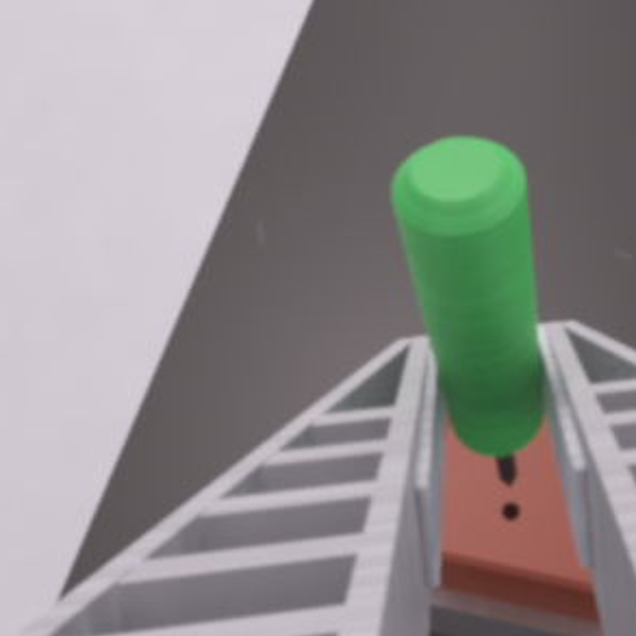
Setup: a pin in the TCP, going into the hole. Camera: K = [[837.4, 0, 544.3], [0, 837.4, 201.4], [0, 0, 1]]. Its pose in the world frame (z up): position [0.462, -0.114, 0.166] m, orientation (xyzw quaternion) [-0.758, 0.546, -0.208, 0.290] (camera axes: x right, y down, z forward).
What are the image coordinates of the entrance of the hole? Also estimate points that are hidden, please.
(510, 511)

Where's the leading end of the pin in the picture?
(509, 486)

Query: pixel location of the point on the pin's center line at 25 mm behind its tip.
(494, 397)

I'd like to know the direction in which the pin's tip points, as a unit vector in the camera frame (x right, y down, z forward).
[0.04, 0.67, 0.74]

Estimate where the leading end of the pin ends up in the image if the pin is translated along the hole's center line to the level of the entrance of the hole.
(513, 534)

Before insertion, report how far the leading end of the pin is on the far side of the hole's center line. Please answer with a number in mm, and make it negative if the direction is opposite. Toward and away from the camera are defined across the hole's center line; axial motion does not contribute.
-3.7

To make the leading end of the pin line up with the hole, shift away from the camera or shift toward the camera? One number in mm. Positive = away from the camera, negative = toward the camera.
+3.7

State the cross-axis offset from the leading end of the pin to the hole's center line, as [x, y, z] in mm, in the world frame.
[3.3, 1.7, 0.0]

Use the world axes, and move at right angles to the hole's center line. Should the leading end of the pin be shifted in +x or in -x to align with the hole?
+x

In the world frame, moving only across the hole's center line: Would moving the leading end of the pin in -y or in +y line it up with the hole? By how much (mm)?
1.7 mm +y

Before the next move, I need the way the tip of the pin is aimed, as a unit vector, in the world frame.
[0.01, -0.04, -1.00]

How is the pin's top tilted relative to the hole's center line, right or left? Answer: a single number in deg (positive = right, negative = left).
-2

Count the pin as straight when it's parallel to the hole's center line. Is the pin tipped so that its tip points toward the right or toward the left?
Its tip points toward the right.

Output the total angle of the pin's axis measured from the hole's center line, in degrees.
2

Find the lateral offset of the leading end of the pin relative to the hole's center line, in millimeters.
3.7
